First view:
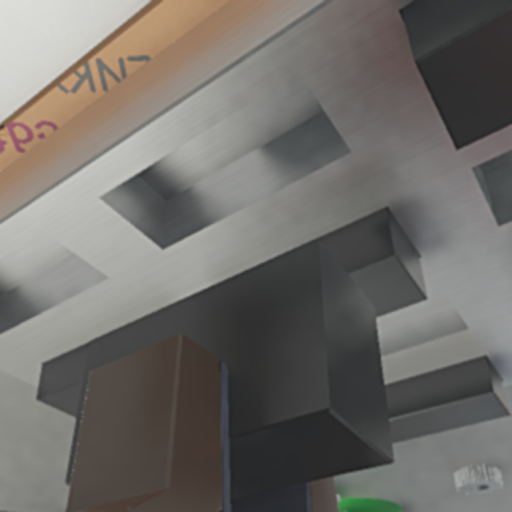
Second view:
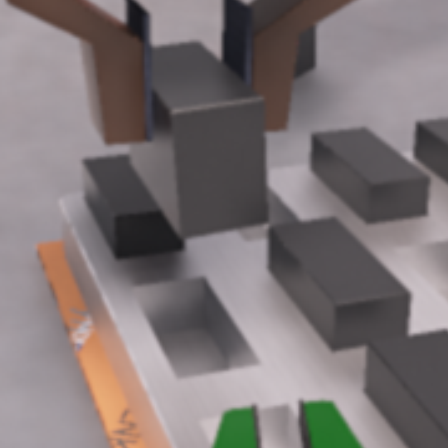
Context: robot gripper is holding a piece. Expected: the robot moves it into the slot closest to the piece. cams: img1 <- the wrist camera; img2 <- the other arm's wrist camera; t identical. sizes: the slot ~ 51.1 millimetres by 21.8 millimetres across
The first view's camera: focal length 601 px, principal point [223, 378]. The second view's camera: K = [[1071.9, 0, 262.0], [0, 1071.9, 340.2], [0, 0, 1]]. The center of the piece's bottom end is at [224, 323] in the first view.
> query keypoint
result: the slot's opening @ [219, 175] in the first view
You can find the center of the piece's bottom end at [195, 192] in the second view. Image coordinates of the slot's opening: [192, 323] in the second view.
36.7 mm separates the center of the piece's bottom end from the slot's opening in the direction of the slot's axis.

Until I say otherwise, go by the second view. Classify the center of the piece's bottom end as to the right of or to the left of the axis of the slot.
right
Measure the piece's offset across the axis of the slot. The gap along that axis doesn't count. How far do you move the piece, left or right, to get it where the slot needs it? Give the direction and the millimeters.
1.9 mm left
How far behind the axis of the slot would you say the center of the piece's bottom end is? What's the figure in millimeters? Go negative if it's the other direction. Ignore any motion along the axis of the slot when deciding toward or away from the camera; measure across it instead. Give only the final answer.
0.4
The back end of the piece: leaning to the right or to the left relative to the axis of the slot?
left
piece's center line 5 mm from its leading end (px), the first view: [224, 345]
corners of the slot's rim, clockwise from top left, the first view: [98, 197], [298, 72], [351, 152], [162, 250]
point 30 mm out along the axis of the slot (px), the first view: [219, 288]
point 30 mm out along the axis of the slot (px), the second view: [188, 218]
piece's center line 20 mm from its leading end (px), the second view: [189, 114]
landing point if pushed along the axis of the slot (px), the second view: [199, 322]
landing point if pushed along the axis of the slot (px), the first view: [224, 181]
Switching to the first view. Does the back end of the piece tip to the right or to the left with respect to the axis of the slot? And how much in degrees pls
2° left
